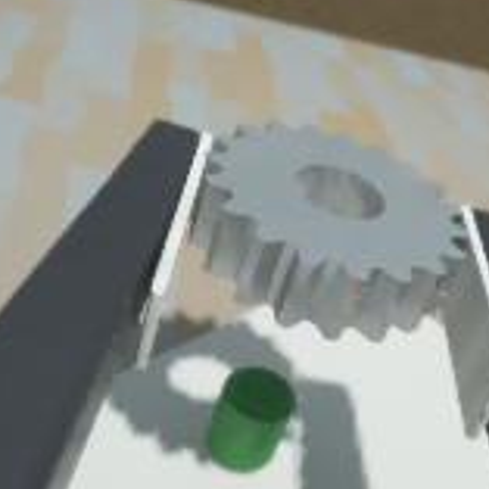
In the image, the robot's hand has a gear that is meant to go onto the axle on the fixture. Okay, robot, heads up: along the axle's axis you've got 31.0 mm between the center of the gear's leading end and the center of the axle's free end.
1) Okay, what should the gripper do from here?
It's lined up and straight, so slide it straight on.
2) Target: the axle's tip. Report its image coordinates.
[263, 386]
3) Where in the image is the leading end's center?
[317, 249]
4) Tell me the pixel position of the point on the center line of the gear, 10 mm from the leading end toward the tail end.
[339, 194]
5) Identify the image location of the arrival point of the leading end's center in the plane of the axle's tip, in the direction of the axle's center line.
[262, 387]
